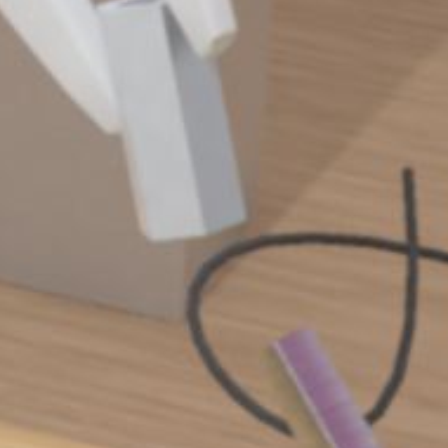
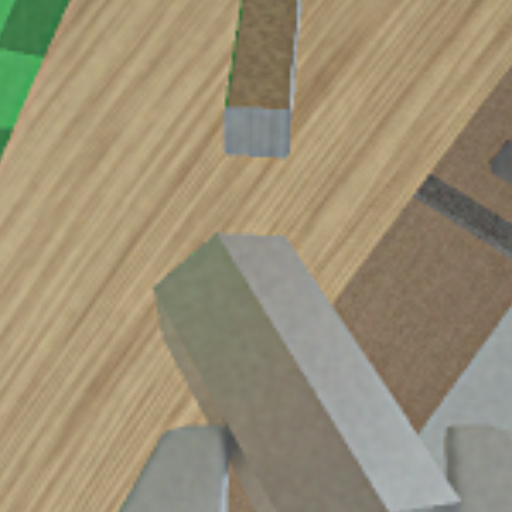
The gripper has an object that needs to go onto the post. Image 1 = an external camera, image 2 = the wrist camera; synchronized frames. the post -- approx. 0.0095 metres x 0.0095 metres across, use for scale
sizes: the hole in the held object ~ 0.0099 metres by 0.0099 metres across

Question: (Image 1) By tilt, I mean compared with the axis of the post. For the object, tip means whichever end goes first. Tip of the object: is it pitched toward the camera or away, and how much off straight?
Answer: Away, 23°
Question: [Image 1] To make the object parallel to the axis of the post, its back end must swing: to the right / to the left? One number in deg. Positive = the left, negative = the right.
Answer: 18
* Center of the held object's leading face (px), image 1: (193,226)
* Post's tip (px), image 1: (281,342)
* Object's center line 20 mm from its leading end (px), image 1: (173,123)
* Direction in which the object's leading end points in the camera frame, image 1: [0.19, 0.95, 0.25]
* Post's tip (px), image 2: (257,132)
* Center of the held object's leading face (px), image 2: (222,286)
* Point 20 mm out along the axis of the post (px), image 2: (246,233)
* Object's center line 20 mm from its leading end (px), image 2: (289,399)
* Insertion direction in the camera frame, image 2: [0.03, -0.87, 0.49]
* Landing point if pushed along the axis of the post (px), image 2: (239,144)
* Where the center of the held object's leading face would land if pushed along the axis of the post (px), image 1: (265,352)
